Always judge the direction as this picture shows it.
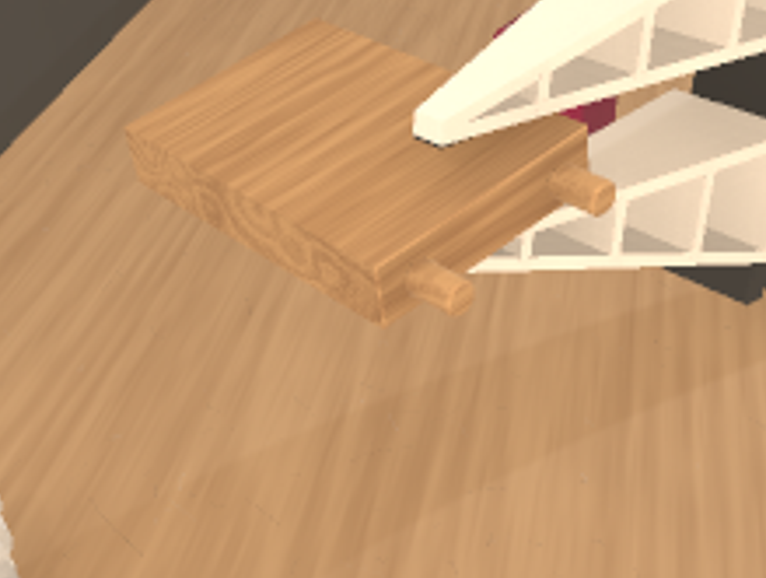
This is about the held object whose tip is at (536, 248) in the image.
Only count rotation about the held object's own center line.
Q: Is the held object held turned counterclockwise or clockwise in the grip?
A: Counterclockwise
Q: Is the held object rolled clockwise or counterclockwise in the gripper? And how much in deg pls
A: Counterclockwise, 13 degrees
